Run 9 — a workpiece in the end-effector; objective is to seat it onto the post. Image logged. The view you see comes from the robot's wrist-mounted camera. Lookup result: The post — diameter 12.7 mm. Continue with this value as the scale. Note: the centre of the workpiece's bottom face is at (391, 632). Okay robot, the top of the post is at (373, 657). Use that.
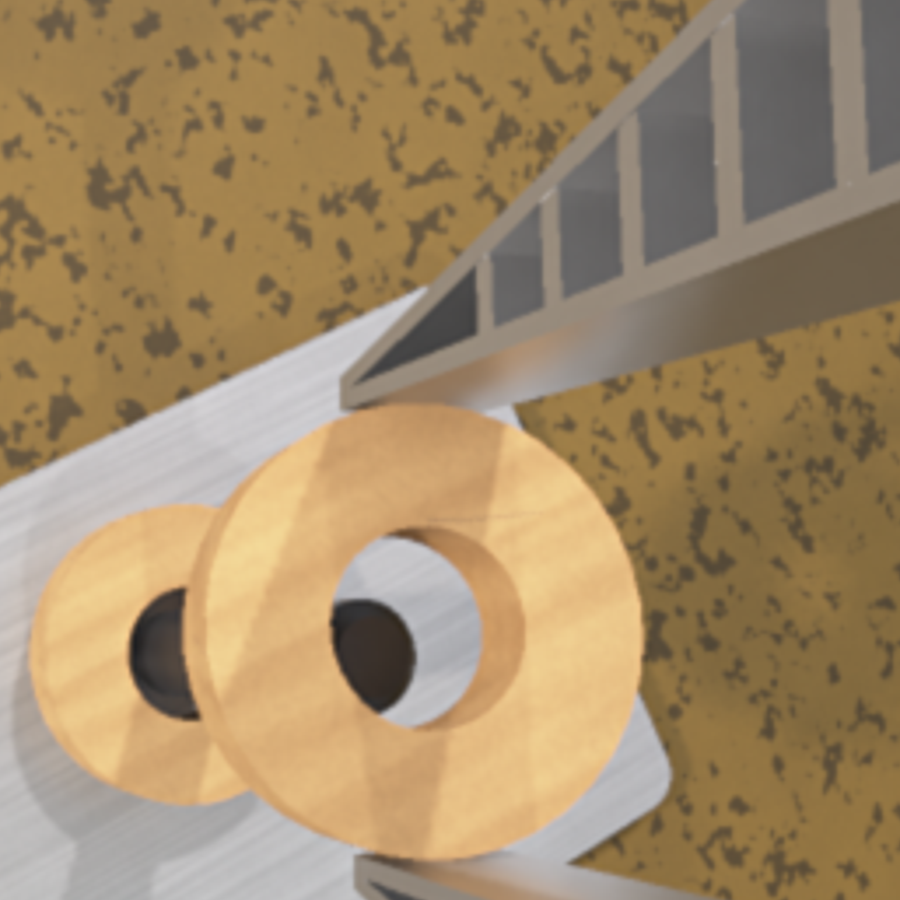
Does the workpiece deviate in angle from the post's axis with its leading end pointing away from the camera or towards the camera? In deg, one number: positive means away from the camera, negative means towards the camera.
+8

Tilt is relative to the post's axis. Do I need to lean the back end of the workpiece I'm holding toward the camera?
No.

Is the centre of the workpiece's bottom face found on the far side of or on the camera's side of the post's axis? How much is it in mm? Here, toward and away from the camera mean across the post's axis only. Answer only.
Camera's side, 1 mm

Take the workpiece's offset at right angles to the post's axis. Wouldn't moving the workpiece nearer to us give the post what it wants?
No

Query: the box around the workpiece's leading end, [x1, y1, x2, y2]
[183, 423, 589, 847]

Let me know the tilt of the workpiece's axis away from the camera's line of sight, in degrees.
23°

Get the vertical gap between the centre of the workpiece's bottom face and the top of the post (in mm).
6 mm

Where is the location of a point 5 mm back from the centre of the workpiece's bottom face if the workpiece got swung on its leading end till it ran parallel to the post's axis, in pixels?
(418, 632)

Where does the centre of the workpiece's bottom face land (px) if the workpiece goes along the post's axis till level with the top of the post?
(361, 633)
